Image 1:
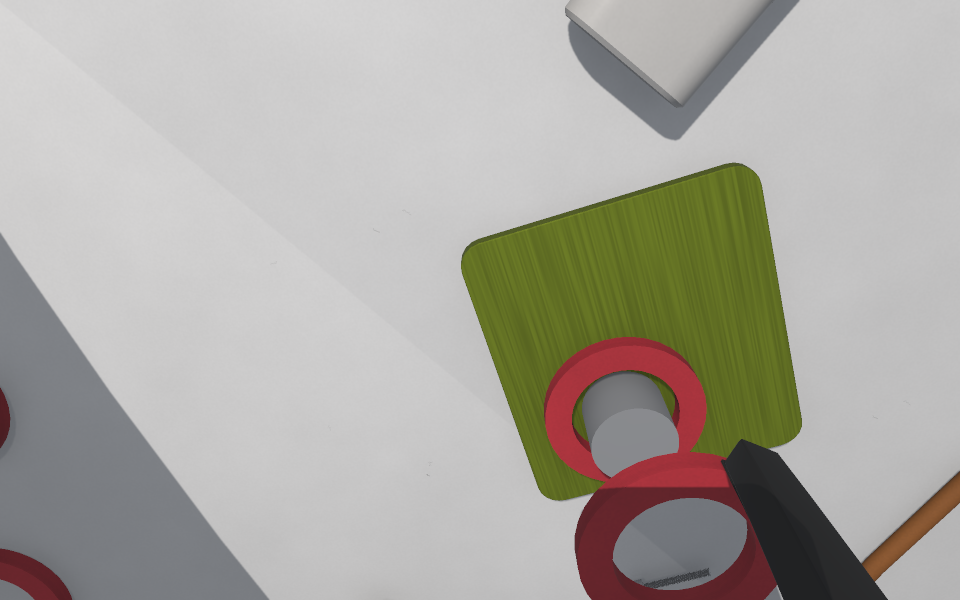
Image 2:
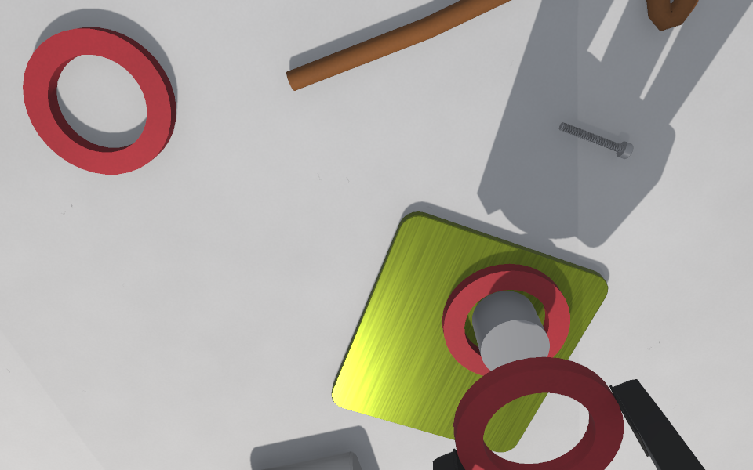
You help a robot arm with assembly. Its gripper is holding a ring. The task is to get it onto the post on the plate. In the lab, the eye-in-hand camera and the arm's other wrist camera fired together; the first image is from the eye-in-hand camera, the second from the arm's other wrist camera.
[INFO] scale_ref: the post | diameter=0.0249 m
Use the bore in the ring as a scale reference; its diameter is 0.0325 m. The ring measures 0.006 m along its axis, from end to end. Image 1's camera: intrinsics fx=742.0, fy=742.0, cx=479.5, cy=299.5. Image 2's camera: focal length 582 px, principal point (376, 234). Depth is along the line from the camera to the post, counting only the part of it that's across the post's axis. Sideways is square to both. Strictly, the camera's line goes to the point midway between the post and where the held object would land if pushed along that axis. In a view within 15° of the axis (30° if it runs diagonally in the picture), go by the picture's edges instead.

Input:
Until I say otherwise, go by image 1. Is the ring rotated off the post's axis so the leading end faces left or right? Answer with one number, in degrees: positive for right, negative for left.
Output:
0
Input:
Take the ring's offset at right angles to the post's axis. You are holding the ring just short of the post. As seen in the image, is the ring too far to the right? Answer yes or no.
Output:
Yes
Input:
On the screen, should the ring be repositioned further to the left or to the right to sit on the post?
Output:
It should be repositioned further to the left.
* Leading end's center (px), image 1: (677, 537)
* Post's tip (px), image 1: (635, 446)
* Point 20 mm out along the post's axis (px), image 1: (649, 491)
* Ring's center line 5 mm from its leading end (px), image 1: (682, 552)
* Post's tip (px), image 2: (515, 349)
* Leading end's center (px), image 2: (534, 423)
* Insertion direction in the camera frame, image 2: [0.00, -0.40, 0.91]
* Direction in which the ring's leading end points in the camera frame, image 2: [0.01, -0.41, 0.91]
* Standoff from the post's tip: 38.7 mm
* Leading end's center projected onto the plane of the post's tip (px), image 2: (507, 348)
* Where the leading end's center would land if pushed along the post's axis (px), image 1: (644, 442)
